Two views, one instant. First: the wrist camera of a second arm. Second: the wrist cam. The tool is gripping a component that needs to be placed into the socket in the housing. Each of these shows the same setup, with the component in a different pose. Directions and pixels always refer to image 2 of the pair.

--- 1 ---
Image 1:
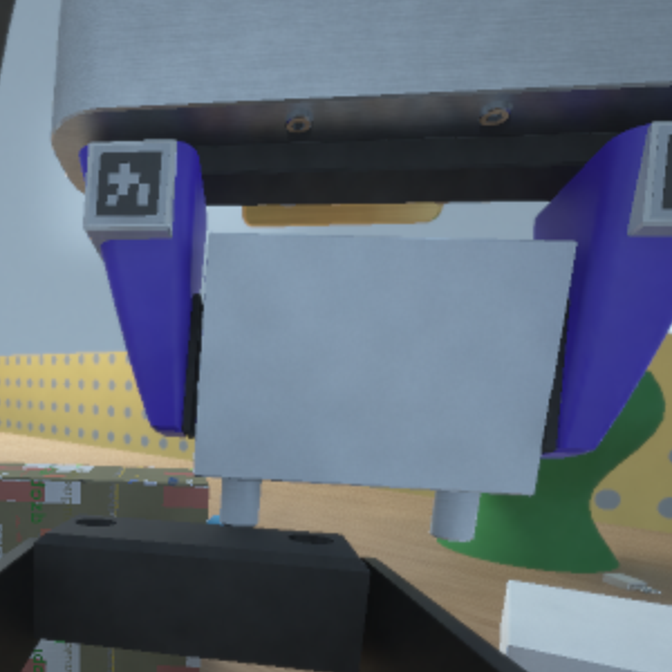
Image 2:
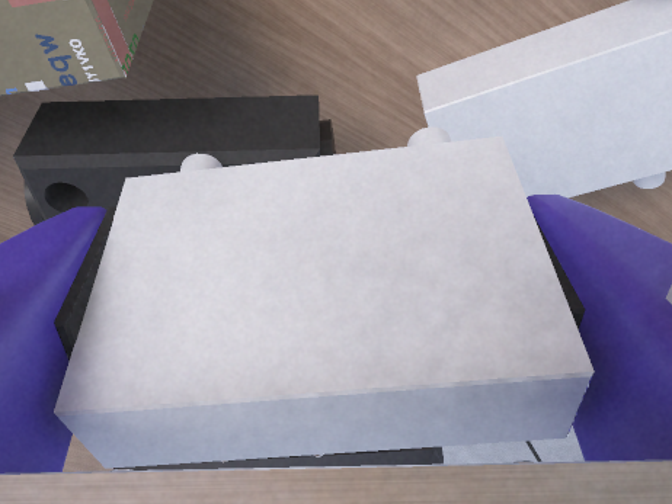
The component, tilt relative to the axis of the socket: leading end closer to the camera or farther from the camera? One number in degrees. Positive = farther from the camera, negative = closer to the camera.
0

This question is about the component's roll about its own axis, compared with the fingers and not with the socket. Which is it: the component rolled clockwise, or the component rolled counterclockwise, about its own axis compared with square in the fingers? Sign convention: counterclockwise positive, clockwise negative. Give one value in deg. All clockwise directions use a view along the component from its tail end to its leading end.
6

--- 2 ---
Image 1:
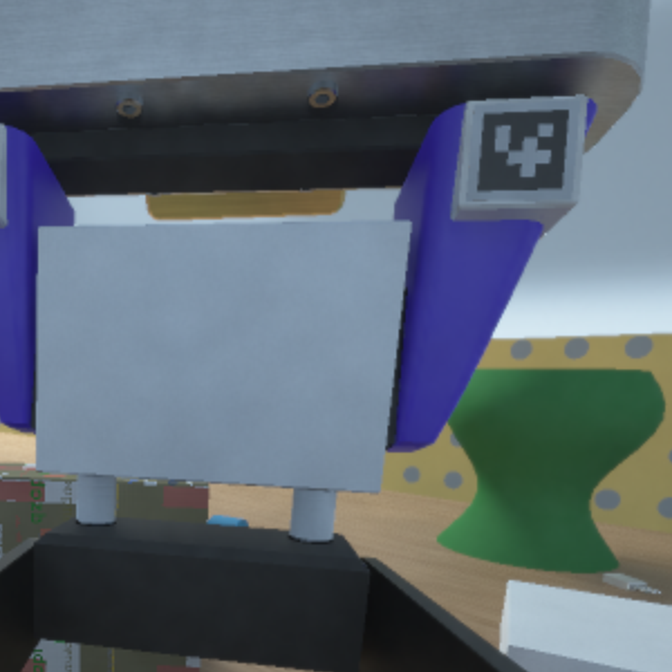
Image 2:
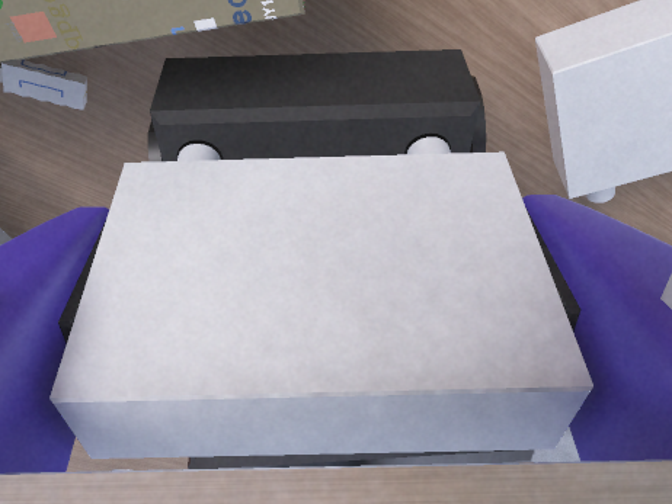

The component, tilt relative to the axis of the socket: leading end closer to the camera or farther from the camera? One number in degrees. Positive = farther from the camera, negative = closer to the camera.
0

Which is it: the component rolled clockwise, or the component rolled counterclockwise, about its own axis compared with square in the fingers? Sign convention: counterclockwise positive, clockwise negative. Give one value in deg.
0

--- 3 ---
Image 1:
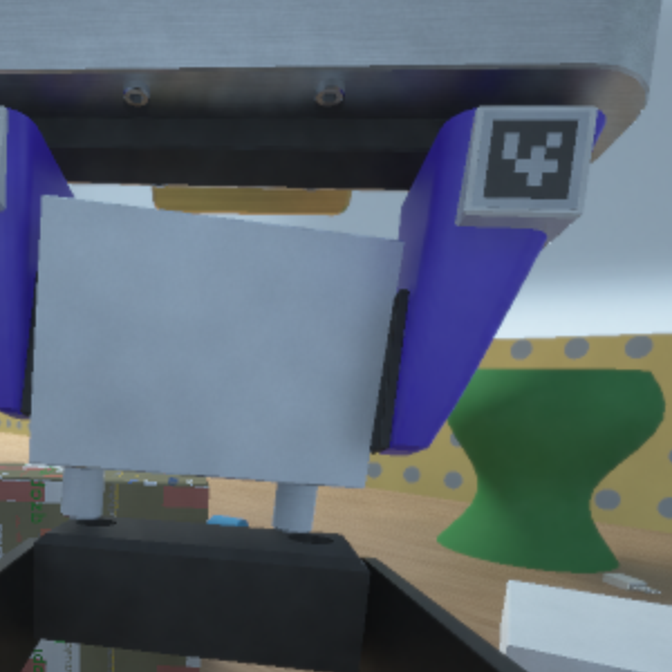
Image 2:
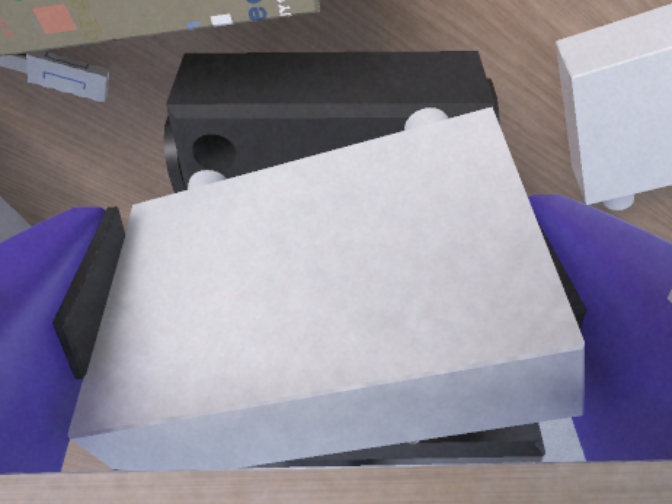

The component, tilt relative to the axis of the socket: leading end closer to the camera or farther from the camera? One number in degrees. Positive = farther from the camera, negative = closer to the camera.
0

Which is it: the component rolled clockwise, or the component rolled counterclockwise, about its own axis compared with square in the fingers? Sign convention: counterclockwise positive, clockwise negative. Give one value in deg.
17
